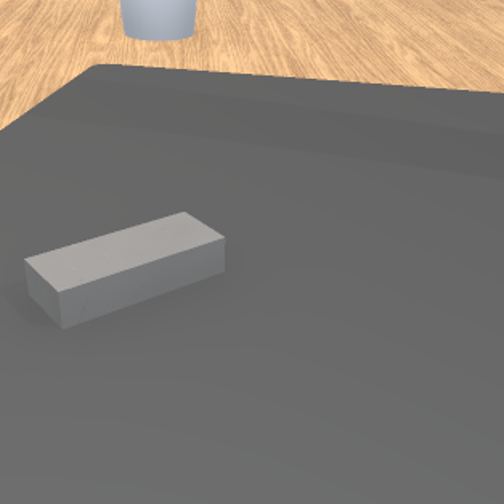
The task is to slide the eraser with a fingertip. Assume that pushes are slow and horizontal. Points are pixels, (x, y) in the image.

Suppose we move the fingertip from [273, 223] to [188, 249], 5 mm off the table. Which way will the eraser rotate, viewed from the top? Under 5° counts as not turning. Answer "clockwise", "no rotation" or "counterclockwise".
no rotation
